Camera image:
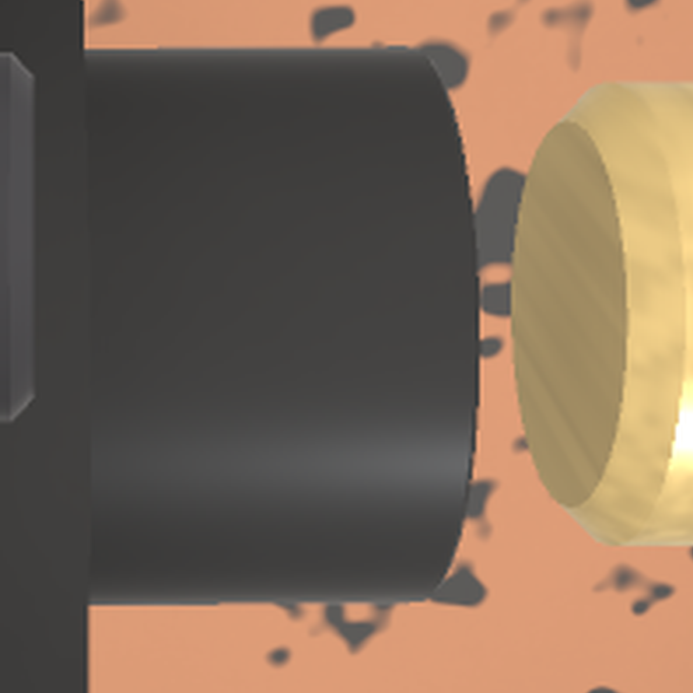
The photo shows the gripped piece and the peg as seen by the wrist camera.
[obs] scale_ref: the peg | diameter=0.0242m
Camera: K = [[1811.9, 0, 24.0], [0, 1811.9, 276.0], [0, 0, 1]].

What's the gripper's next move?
It's lined up and straight, so push it straight on.
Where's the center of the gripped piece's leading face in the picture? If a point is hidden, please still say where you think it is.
(411, 323)
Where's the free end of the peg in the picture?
(563, 313)
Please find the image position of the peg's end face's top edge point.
(561, 122)
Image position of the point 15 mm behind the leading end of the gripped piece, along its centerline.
(124, 325)
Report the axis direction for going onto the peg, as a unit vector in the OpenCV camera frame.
[1.00, 0.00, 0.00]
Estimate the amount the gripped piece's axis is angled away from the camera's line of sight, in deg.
78°
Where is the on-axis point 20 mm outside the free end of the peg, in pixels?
(182, 315)
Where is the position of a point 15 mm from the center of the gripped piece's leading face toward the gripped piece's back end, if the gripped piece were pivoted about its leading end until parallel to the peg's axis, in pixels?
(123, 324)
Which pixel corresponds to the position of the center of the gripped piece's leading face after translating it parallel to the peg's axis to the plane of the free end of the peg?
(566, 322)
